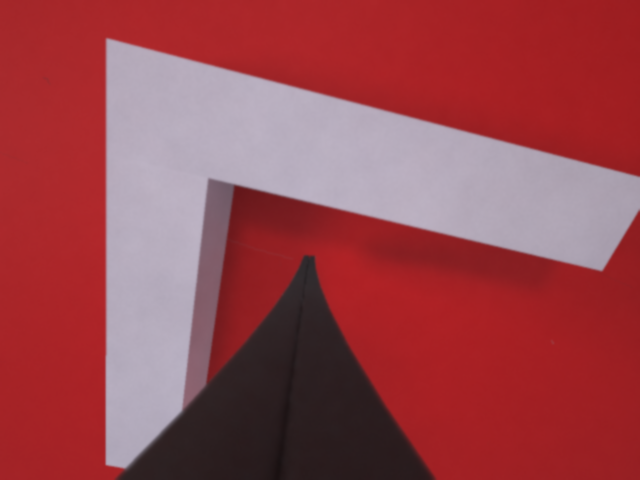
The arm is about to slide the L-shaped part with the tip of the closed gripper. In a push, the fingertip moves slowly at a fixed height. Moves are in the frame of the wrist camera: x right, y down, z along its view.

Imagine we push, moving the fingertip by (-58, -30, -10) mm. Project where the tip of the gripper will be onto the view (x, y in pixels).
(140, 184)

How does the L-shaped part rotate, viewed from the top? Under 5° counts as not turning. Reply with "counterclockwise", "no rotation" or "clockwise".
no rotation

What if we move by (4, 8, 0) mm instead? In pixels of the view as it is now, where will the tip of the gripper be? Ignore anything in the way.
(320, 290)

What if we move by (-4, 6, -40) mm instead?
(286, 308)

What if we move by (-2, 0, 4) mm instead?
(305, 267)
